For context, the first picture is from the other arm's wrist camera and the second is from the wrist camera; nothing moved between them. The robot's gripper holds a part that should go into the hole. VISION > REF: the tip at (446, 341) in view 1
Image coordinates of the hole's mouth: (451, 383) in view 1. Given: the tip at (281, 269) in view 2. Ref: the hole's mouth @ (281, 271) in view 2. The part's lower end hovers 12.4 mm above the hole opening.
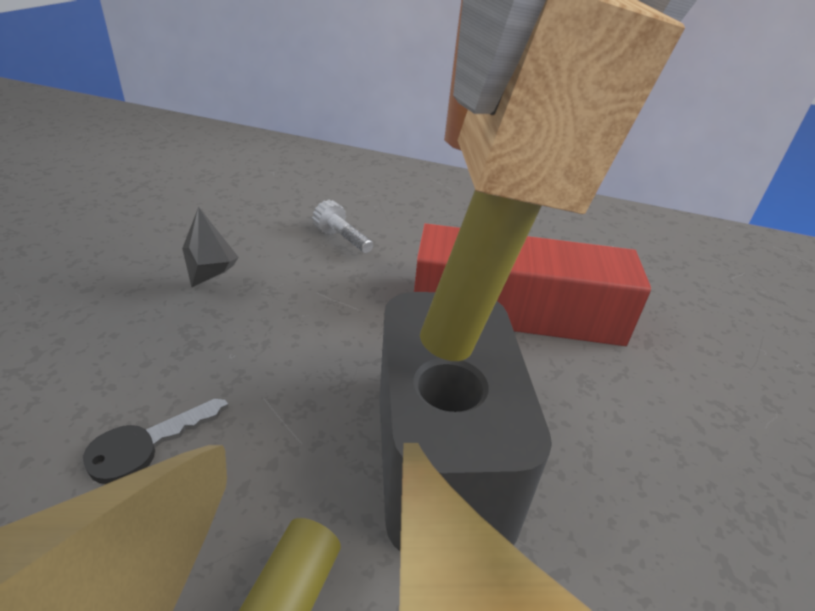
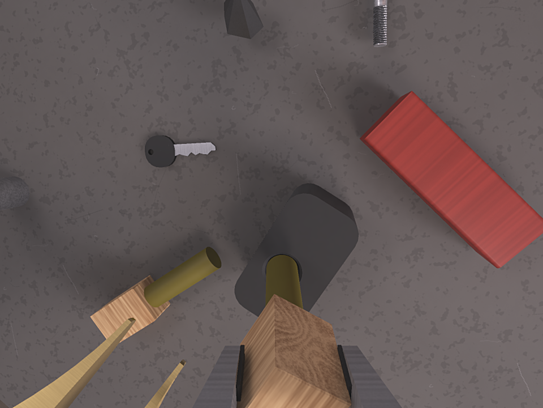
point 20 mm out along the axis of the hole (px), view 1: (459, 335)
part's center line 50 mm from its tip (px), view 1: (507, 198)
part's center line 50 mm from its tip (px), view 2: (284, 324)
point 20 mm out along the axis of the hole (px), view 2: (277, 285)
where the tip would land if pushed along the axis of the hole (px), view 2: (284, 261)
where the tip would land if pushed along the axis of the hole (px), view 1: (442, 369)
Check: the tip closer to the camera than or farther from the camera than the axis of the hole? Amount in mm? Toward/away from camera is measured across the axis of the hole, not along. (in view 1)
farther, 5.4 mm
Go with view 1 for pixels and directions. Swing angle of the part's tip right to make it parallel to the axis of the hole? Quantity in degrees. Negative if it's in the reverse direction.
11.1
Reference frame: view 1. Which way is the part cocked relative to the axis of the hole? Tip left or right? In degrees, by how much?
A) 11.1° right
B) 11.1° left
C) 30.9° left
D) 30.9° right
B
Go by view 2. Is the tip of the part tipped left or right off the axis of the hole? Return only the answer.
left
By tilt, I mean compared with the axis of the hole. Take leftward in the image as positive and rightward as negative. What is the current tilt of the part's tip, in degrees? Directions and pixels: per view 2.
10.2°
